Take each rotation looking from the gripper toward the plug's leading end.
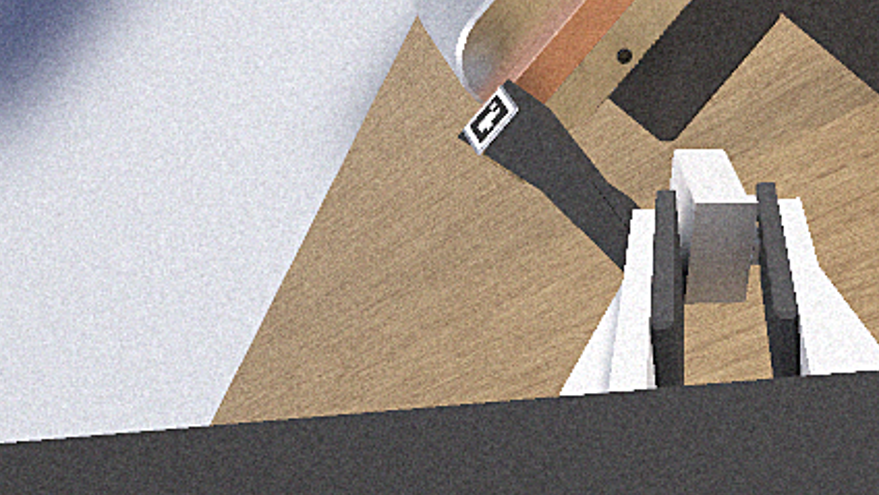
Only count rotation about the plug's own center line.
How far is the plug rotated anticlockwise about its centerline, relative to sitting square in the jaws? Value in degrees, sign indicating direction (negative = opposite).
-10
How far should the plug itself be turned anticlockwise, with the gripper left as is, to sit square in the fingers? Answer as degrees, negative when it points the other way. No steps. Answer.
10
